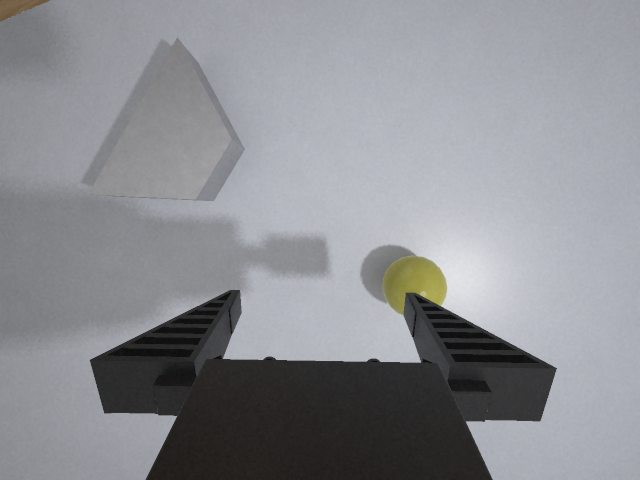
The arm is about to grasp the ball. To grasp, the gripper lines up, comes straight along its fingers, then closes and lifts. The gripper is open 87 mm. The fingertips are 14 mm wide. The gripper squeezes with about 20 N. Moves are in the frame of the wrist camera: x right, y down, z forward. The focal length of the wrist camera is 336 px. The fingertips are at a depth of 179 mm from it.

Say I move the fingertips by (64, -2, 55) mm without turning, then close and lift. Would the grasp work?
Yes.

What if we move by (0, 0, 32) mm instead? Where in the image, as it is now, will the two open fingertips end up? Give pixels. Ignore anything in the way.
(252, 292) and (391, 294)

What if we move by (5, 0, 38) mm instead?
(261, 290) and (396, 292)

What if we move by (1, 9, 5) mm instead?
(245, 316) and (404, 318)

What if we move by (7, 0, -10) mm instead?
(250, 304) and (423, 307)
